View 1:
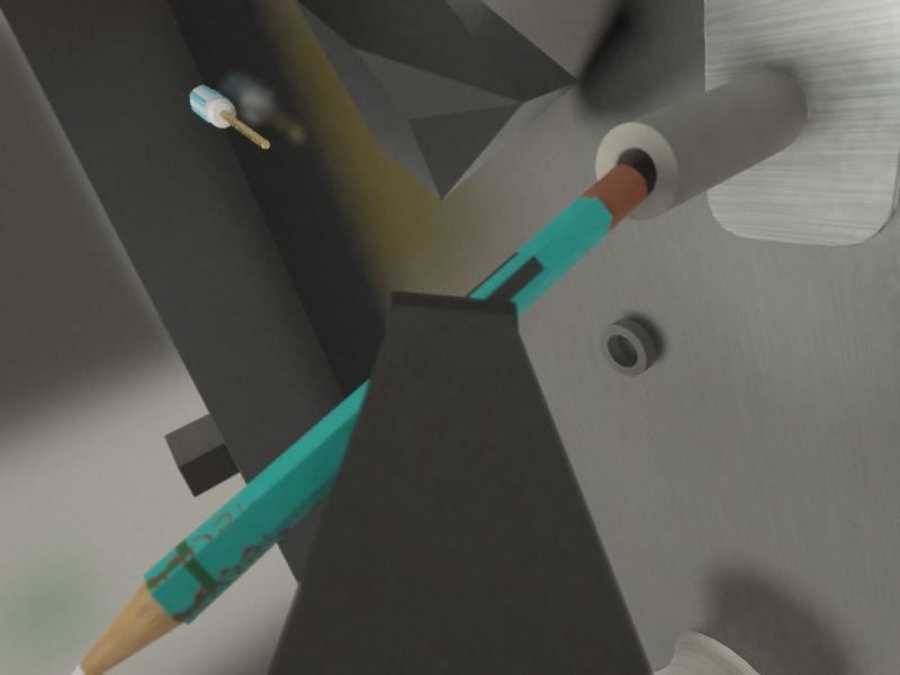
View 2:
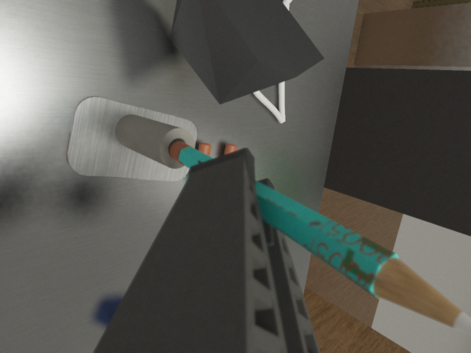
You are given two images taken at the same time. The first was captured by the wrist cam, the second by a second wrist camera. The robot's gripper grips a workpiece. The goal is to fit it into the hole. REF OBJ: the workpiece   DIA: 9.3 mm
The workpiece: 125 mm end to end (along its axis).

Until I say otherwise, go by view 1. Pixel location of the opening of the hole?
[634, 173]
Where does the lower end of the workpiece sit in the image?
[629, 182]
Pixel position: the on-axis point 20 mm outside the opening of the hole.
[568, 203]
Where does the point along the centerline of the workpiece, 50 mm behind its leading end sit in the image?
[465, 330]
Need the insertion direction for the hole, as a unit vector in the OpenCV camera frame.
[0.78, -0.42, 0.45]
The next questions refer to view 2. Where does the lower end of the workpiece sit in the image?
[178, 150]
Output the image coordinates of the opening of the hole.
[178, 148]
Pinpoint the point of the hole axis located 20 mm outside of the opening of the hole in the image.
[202, 158]
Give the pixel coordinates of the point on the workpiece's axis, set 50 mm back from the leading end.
[227, 180]
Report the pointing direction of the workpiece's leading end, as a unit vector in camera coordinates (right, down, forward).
[-0.50, -0.28, 0.82]
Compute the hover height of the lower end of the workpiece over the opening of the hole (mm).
2.3 mm
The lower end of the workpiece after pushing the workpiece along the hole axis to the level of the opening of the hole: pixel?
[175, 149]
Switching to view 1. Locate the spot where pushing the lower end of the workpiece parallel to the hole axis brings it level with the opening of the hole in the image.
[636, 179]
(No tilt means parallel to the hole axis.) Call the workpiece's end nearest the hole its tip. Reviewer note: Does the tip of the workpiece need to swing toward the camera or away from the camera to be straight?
The tip needs to swing 3° away from the camera.
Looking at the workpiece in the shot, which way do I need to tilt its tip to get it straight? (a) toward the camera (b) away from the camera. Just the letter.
b
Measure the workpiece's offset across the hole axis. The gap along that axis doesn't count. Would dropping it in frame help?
No
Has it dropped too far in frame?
Yes
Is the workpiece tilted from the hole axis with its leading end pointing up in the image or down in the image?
Up
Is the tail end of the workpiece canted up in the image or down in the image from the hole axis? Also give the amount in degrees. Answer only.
Down, 13°
